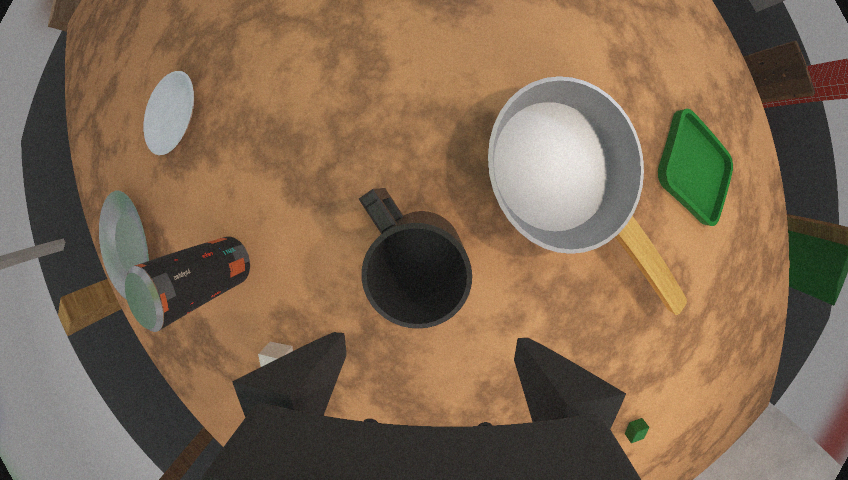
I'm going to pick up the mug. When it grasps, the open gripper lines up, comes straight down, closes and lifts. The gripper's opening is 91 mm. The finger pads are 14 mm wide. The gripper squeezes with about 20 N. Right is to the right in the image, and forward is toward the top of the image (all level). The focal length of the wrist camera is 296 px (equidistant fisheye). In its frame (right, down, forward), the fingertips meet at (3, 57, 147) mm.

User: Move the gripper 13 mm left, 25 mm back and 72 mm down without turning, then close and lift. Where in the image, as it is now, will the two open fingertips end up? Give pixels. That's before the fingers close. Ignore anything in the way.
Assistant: (357, 324) and (473, 328)

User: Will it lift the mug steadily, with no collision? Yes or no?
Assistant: No

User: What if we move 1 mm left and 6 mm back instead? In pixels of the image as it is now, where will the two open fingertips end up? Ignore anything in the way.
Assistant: (344, 352) and (511, 358)

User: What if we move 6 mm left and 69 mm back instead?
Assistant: (350, 429) and (490, 435)
